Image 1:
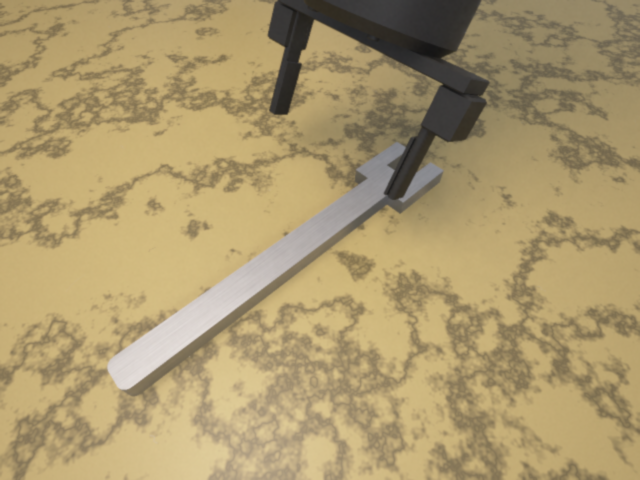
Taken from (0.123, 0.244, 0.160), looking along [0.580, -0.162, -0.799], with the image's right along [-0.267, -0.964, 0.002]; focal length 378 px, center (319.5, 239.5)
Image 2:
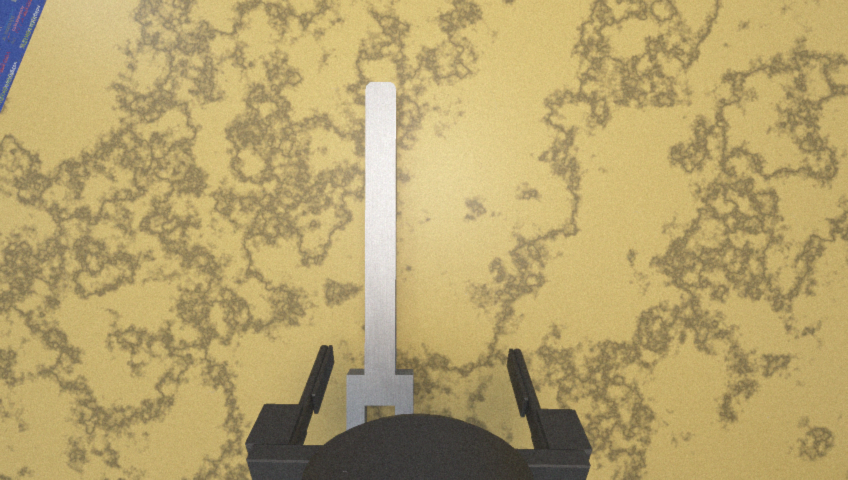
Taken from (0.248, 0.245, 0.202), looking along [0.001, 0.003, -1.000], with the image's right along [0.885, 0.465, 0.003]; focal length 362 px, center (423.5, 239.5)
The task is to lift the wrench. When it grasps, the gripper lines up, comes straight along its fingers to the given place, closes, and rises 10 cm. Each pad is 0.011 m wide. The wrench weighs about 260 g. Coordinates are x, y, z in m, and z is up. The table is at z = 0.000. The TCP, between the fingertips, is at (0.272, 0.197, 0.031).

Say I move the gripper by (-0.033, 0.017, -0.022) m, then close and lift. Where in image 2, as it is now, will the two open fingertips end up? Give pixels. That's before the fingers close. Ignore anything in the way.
(303, 282) and (457, 285)

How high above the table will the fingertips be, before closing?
0.009 m

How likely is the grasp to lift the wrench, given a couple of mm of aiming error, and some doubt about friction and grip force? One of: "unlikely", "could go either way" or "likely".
likely

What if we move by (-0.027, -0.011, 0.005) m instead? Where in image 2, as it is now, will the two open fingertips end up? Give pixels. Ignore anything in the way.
(267, 351) and (446, 355)

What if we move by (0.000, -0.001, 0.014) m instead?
(324, 365) and (514, 368)
